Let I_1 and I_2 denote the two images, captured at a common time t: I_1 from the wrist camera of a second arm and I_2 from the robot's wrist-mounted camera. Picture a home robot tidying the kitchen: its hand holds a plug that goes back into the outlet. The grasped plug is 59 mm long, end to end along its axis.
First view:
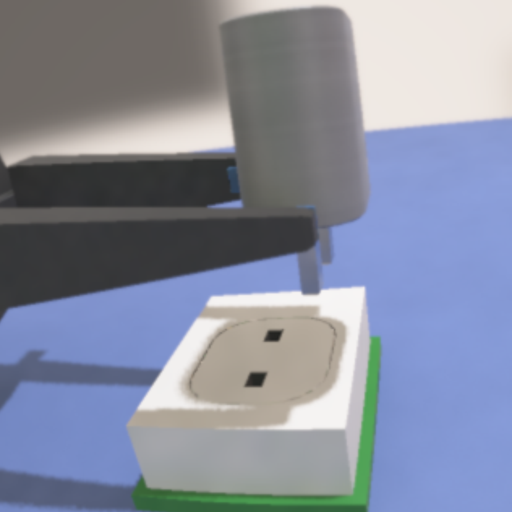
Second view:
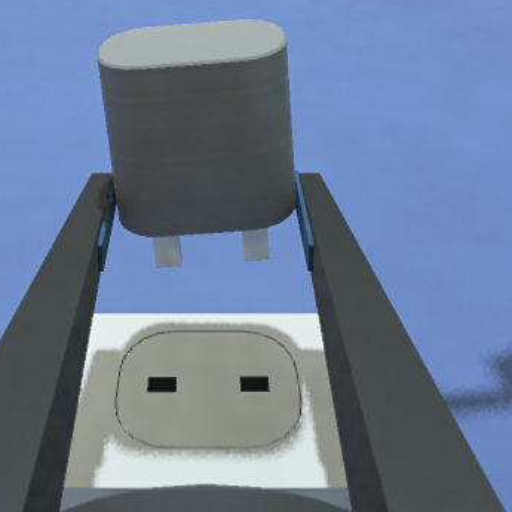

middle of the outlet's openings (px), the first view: (265, 356)
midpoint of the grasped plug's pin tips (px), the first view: (319, 275)
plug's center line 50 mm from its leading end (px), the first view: (294, 58)
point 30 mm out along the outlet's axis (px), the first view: (245, 247)
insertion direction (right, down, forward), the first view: [0.16, 0.95, 0.28]
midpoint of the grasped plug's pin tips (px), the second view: (212, 259)
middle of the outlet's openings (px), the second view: (208, 384)
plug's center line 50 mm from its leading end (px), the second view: (194, 75)
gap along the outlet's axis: 22 mm
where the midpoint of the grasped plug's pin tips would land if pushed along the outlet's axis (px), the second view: (212, 331)
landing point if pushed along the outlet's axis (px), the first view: (330, 355)
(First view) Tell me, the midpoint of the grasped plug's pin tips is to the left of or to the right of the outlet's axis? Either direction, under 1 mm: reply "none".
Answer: right
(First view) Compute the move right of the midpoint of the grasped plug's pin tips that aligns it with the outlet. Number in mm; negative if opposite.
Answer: -16
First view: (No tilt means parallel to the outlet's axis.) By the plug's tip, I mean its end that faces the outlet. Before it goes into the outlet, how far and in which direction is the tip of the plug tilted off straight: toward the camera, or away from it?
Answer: 5° toward the camera
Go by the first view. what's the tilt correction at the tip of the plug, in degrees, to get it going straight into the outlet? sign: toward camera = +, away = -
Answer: -5°
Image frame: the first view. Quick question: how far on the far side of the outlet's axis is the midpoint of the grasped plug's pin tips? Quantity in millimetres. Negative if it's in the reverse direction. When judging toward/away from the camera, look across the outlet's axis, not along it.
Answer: -5
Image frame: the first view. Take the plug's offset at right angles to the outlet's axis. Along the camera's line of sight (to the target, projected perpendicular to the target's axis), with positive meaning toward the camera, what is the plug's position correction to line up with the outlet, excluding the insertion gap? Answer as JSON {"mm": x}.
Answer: {"mm": -5}
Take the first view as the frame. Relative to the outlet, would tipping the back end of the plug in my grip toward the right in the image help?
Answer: No
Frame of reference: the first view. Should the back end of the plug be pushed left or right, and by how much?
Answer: Left, 2°
